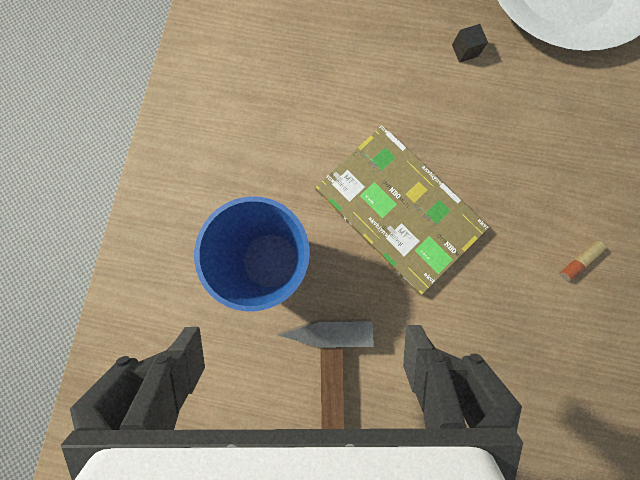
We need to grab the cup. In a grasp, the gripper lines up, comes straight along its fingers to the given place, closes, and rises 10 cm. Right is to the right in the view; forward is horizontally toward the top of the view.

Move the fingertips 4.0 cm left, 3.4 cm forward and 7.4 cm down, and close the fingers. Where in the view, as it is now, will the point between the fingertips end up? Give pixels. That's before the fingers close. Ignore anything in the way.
(252, 278)

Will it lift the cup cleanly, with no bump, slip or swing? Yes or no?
Yes
